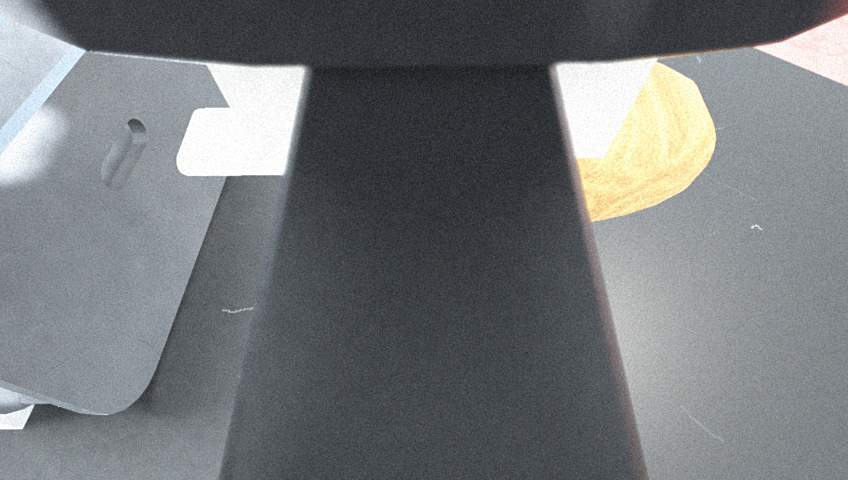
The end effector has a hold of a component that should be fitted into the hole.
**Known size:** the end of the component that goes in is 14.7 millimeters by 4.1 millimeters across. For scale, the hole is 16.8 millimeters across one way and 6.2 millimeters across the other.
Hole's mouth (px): (126, 153)
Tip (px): (191, 141)
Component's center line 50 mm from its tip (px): (463, 138)
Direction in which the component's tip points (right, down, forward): [-1.00, 0.01, 0.02]
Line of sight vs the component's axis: 60.8 deg
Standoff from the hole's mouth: 14.1 mm
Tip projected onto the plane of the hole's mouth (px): (115, 141)

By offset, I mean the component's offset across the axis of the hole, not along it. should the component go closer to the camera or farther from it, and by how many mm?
farther from the camera, 2.2 mm

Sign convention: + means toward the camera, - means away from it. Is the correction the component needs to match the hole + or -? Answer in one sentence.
The correction is -.

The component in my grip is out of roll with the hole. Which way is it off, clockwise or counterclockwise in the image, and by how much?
Counterclockwise, by 5.4°.
